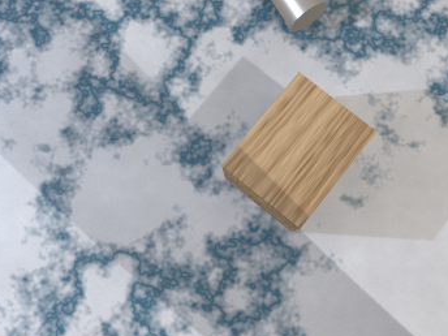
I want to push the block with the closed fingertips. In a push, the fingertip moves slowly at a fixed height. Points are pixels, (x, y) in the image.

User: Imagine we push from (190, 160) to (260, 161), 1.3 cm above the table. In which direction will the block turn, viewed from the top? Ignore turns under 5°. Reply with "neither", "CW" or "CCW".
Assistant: CCW
